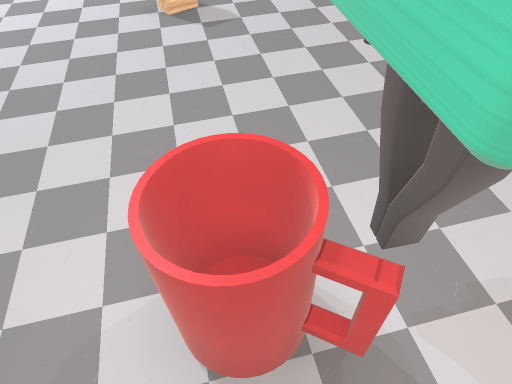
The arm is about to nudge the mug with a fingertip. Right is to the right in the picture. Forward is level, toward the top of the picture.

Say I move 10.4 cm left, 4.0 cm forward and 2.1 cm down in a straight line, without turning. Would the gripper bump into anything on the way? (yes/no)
yes
